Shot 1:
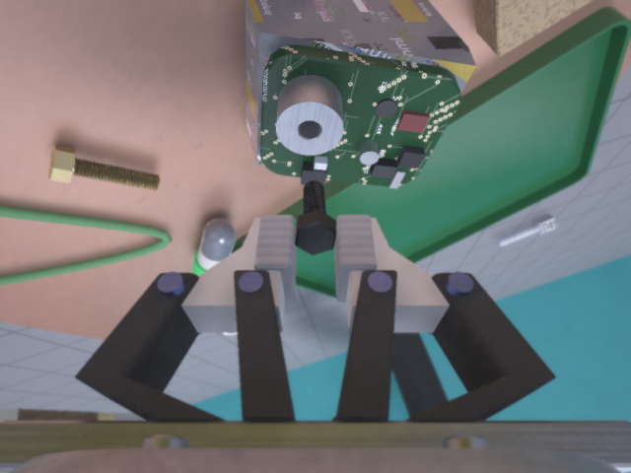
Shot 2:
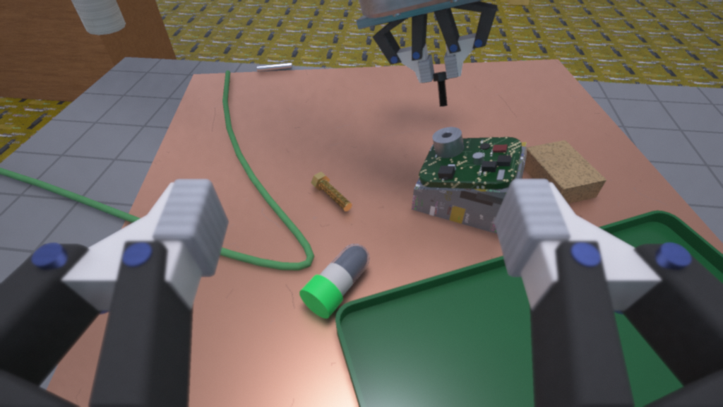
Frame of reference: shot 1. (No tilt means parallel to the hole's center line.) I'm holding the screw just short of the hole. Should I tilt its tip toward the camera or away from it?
Toward the camera.
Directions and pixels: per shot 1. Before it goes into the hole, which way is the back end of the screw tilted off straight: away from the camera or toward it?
The back end is tilted 19° toward the camera.
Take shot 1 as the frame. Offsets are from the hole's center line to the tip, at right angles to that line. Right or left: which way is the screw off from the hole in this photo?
It's off to the right.
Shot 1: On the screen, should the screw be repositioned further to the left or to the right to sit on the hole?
It should be repositioned further to the left.
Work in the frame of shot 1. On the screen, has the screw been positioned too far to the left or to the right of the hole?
It has been positioned too far to the right.
